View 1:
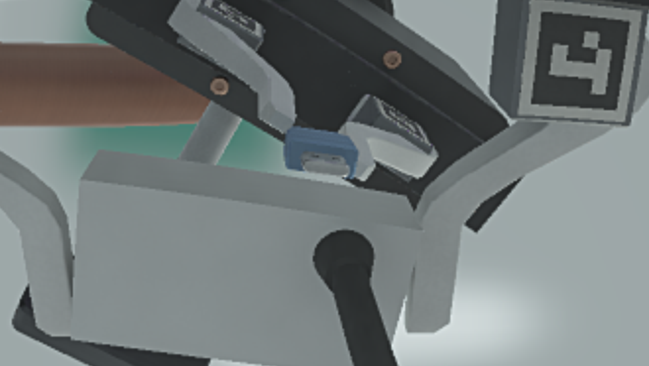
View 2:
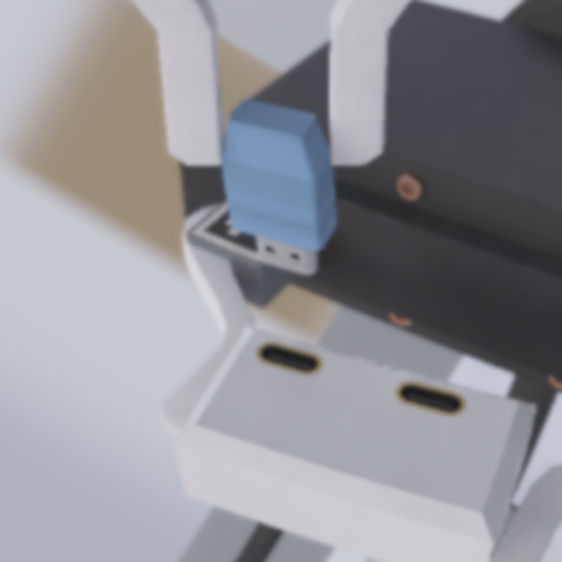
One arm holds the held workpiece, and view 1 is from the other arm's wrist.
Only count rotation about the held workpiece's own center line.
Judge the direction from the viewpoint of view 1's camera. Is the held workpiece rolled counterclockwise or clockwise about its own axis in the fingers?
counterclockwise
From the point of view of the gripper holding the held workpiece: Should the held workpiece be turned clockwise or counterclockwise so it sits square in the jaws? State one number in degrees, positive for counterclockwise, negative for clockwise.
24
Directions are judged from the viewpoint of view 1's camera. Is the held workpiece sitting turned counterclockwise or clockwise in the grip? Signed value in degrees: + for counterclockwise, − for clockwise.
24
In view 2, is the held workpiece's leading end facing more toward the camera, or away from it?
away
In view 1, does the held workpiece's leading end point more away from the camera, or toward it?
toward
